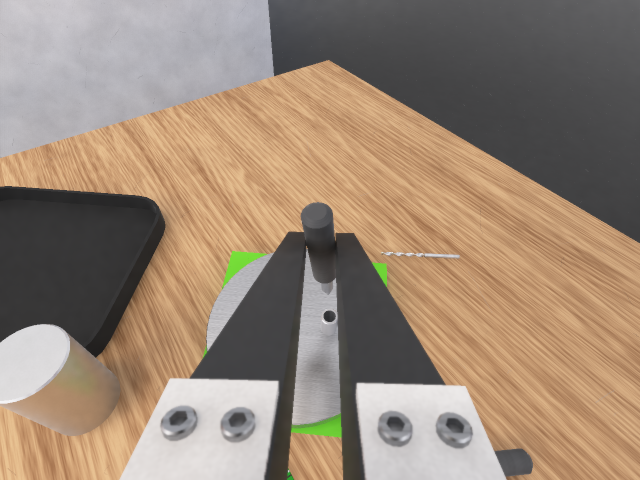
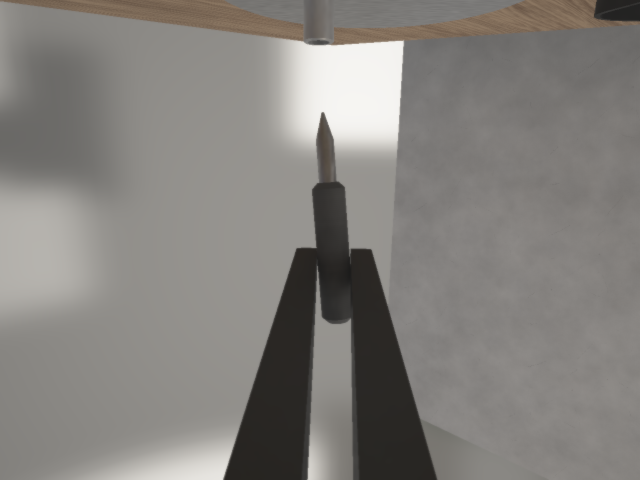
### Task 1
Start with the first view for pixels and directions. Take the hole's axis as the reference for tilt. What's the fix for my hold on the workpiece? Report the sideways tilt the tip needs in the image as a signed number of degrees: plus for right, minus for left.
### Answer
-4.6°
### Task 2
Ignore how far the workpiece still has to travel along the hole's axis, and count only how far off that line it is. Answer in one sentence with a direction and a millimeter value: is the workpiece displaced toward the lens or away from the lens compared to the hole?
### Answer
It is displaced 3.2 mm away from the lens.
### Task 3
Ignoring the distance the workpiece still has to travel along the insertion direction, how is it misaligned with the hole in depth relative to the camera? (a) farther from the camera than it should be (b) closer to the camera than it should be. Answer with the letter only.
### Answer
a
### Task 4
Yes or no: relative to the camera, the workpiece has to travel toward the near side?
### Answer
Yes
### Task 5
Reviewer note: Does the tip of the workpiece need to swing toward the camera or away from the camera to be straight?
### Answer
The tip needs to swing 3.4° toward the camera.
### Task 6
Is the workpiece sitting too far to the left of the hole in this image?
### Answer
Yes
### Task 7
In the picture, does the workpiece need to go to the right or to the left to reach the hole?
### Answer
It needs to go to the right.
